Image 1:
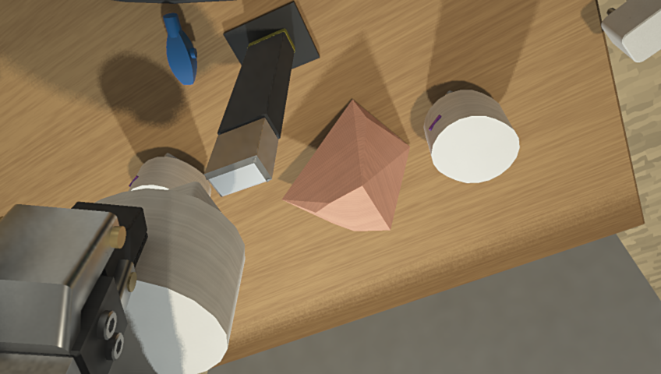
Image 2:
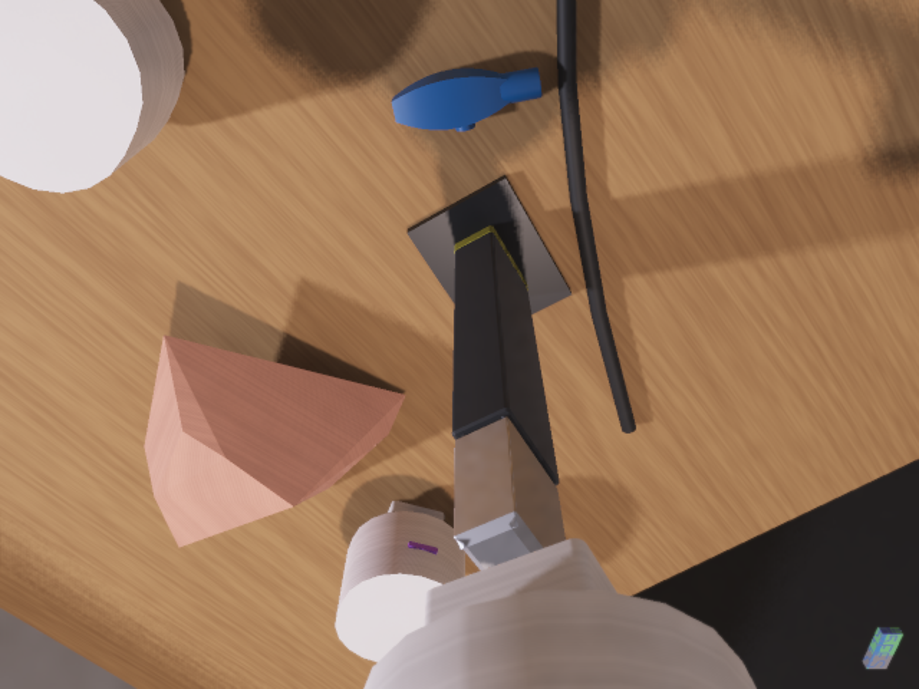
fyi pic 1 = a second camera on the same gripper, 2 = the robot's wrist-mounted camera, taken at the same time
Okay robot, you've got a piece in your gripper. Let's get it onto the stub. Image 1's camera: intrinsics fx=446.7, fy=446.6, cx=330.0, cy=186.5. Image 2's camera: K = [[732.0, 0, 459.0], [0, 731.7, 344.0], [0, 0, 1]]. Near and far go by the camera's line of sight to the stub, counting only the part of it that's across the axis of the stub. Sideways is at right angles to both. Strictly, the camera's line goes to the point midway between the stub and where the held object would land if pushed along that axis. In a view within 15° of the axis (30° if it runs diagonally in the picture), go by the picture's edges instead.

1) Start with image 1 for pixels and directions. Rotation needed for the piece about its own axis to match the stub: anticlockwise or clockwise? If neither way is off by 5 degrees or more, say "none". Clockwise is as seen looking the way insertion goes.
none

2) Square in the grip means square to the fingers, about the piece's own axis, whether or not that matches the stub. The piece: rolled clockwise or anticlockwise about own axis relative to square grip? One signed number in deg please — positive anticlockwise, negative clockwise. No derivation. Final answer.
28

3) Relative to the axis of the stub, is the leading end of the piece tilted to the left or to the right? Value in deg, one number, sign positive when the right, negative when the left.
0
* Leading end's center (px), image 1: (172, 217)
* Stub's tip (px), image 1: (237, 179)
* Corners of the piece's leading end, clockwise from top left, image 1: (109, 207), (198, 179), (233, 227), (150, 251)
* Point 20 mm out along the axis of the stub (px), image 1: (228, 212)
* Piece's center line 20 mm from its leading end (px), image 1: (156, 259)
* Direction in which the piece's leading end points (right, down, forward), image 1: [0.01, -0.64, 0.76]
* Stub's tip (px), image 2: (515, 571)
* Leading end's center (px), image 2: (552, 637)
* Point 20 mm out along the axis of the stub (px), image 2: (523, 661)
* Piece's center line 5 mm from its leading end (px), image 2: (556, 666)
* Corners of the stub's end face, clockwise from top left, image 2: (457, 545), (514, 521), (571, 596), (516, 617)
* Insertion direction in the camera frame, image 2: [0.00, -0.53, 0.85]
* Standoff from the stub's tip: 29 mm
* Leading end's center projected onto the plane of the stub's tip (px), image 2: (536, 502)
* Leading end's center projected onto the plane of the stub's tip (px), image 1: (191, 169)

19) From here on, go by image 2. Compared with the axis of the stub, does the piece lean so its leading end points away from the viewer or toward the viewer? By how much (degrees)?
0 degrees

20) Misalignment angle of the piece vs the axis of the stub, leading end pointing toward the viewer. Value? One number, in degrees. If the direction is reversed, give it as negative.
0
